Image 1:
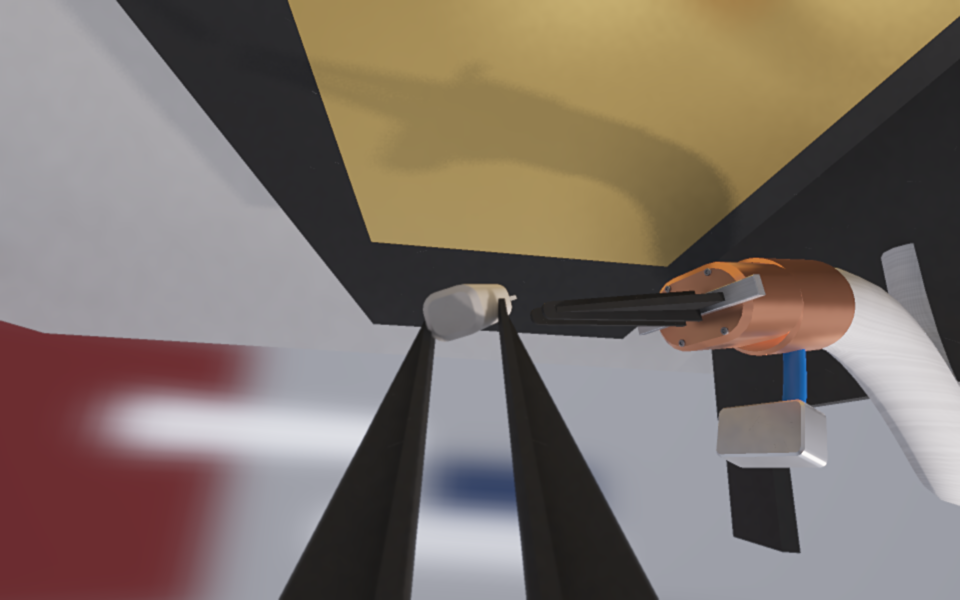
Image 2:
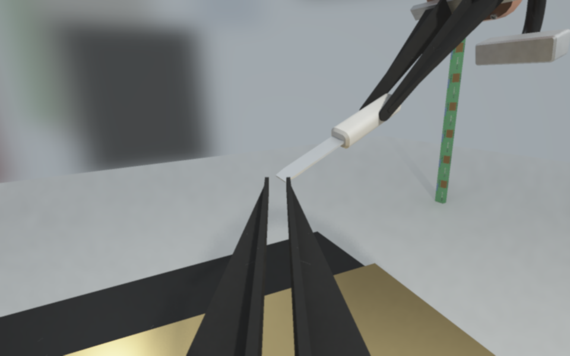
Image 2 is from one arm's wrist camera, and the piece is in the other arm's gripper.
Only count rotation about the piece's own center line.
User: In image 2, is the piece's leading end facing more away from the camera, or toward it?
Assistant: toward
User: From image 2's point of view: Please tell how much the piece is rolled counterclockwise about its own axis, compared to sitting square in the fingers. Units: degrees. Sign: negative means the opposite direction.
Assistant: -17
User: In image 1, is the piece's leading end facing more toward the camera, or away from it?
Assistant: away
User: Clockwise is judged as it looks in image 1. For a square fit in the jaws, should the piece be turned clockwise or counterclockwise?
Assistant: clockwise
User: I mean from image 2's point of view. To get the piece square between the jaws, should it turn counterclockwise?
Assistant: yes
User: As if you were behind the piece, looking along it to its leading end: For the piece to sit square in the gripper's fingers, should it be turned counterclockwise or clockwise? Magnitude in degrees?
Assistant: clockwise, 17°
